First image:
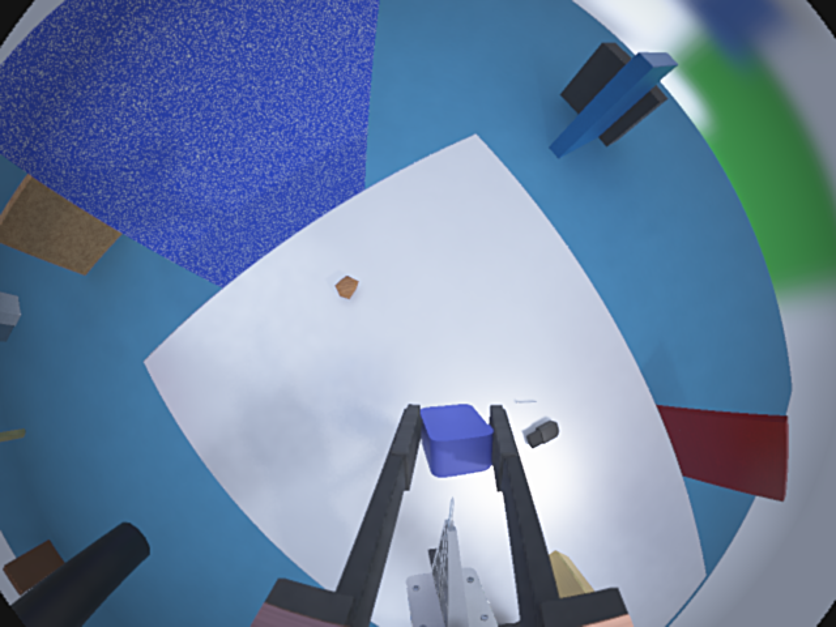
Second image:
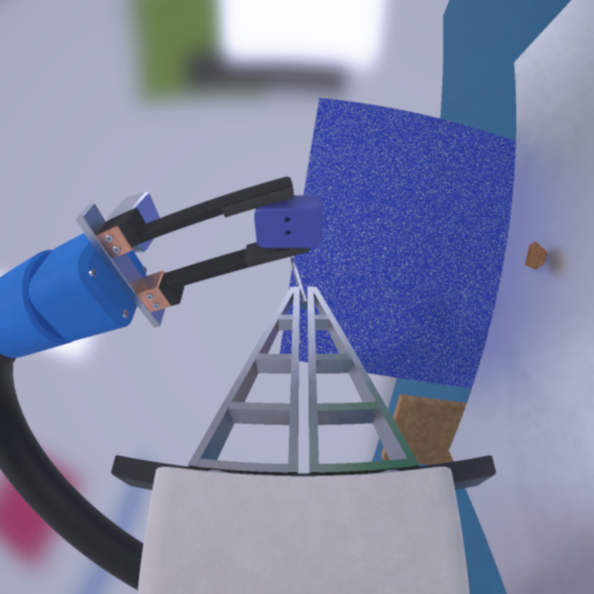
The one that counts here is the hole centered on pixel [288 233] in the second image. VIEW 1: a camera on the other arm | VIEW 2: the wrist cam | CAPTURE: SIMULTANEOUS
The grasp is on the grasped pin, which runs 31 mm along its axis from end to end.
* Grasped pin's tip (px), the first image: (452, 496)
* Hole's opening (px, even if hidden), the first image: (448, 456)
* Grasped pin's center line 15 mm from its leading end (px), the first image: (450, 516)
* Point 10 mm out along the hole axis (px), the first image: (448, 475)
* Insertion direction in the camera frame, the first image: [-0.04, -1.00, -0.09]
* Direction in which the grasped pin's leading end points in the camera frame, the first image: [0.00, -0.96, -0.29]
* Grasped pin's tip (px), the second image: (291, 256)
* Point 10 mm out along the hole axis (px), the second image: (287, 244)
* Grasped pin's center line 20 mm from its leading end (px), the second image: (300, 286)
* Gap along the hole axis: 24 mm
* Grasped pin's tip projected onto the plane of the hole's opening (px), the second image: (292, 229)
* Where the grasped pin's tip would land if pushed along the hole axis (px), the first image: (453, 452)
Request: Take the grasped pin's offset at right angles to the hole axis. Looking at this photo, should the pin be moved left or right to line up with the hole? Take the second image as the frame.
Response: It should be moved left.
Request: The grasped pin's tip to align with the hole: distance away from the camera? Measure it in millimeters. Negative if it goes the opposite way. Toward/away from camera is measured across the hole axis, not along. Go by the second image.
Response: +3
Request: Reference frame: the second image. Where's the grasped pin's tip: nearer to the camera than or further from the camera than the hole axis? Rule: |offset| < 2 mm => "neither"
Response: Nearer
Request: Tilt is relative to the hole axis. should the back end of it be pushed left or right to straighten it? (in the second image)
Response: left
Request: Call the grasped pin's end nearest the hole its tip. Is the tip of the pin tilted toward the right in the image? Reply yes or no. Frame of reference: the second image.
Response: no
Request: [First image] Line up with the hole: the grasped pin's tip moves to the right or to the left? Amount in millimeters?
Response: 2 mm left
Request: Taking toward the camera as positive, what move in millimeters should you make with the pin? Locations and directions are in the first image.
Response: 3 mm
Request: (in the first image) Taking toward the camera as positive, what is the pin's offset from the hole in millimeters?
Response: -3 mm
